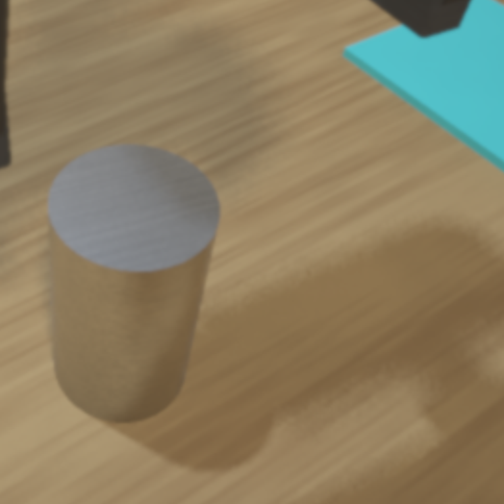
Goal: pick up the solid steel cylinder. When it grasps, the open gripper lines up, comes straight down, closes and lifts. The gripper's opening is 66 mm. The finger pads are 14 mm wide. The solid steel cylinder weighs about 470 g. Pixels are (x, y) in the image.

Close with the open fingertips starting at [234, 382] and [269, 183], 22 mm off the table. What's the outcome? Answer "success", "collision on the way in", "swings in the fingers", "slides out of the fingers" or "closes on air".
collision on the way in
